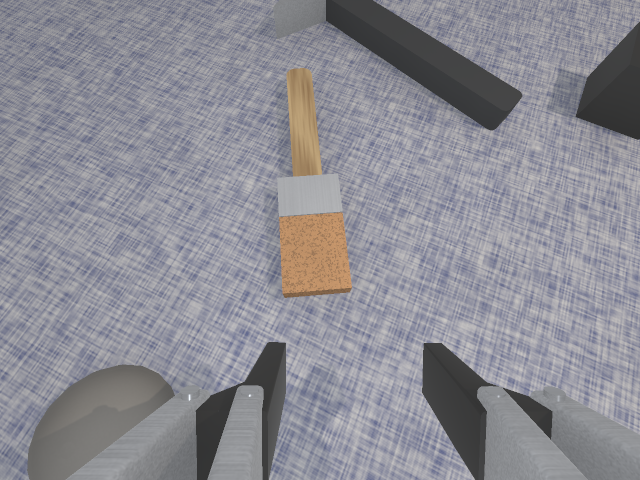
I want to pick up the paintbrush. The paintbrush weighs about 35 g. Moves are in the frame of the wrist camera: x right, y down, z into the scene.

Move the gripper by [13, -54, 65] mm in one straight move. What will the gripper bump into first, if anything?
The paintbrush

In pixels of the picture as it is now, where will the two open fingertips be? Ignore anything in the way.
[319, 230] and [409, 231]

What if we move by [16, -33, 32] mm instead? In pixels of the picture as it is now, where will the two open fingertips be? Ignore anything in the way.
[326, 273] and [434, 273]

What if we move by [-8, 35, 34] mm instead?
[277, 412] and [384, 413]

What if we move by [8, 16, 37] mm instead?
[310, 371] and [415, 371]

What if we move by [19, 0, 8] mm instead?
[335, 360] and [463, 360]

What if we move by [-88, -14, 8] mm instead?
[69, 326] and [198, 326]

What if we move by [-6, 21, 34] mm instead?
[281, 382] and [388, 383]
